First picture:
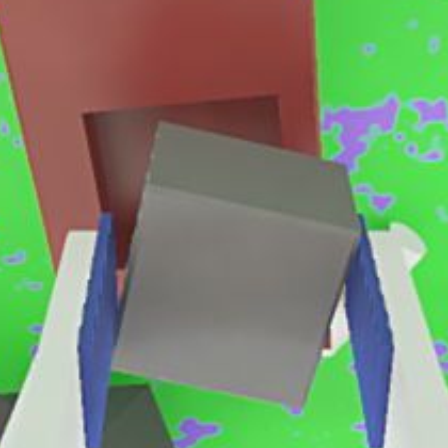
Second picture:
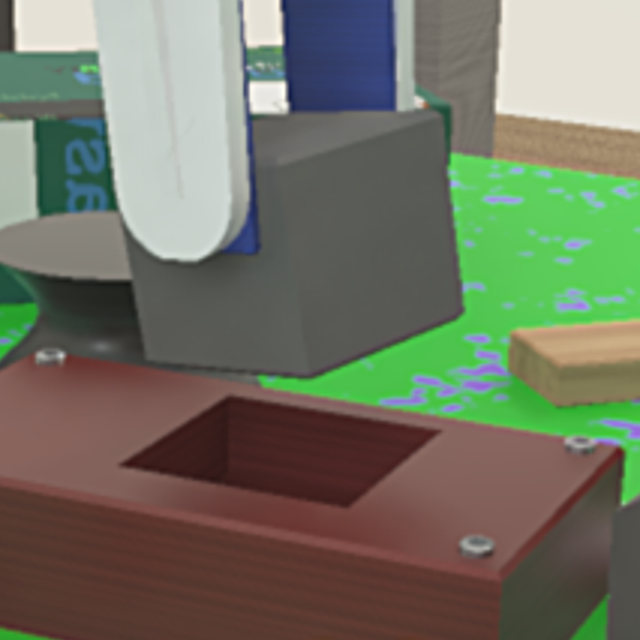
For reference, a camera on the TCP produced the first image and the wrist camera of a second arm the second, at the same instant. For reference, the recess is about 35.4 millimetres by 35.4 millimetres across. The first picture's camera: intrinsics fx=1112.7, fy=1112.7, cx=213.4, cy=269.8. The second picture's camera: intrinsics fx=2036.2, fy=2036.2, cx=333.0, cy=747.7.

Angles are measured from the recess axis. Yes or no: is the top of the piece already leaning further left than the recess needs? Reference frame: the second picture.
yes
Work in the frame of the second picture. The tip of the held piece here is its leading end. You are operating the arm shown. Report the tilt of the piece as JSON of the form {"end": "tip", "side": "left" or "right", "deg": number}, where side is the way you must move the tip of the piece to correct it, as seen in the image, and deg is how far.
{"end": "tip", "side": "left", "deg": 9.5}
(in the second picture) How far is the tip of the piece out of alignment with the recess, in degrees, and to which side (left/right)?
9.5 degrees, right
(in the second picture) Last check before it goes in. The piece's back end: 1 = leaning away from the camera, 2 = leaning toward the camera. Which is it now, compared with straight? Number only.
1
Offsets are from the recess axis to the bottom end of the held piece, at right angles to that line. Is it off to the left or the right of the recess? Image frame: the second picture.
right
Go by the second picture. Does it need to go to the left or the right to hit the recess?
left
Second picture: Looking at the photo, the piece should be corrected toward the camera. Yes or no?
Yes
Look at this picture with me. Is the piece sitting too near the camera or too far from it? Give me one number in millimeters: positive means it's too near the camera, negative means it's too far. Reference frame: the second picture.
-6 mm
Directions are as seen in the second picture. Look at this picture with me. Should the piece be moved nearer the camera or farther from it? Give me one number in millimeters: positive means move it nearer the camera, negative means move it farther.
+6 mm
